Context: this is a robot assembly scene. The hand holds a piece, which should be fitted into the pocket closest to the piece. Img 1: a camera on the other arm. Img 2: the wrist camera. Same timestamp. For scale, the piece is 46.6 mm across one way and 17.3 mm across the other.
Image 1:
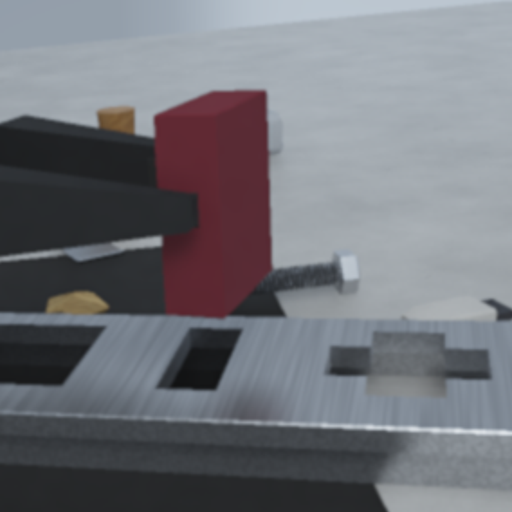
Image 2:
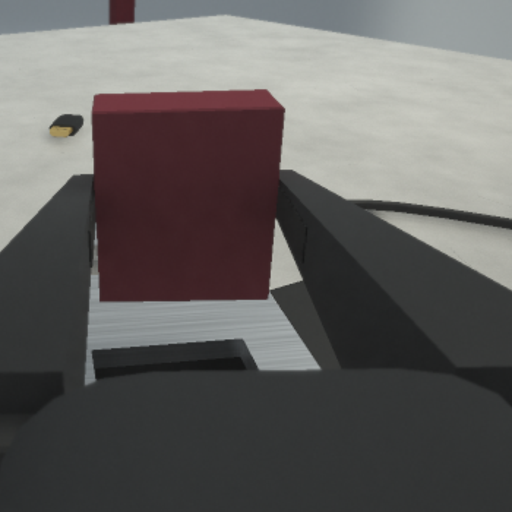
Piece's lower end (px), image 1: (222, 292)
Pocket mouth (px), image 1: (201, 356)
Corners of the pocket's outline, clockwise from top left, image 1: (189, 327), (243, 328), (216, 391), (154, 389)
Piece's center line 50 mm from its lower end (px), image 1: (214, 121)
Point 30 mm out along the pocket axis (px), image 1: (195, 263)
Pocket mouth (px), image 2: (174, 364)
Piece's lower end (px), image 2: (180, 284)
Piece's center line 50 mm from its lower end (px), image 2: (183, 120)
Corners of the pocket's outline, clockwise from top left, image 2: (91, 350), (242, 338), (264, 379), (97, 394)
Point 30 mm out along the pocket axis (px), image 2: (180, 276)
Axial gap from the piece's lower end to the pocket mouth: 22.0 mm
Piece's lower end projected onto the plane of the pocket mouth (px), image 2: (176, 345)
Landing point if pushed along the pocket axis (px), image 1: (226, 360)
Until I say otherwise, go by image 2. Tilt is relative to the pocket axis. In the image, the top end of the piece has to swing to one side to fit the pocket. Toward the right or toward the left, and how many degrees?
Toward the right, 2°
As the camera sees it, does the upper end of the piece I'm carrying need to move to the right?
Yes
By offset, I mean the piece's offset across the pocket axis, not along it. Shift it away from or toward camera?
Toward
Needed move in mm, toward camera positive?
8.5 mm
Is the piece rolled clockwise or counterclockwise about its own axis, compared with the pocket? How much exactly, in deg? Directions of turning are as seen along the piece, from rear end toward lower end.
Clockwise, 8 degrees
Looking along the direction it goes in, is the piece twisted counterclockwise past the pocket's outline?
No.
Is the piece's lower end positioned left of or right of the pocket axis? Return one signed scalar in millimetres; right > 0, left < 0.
0.2
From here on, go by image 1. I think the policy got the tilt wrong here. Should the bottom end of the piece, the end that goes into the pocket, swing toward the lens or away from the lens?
away
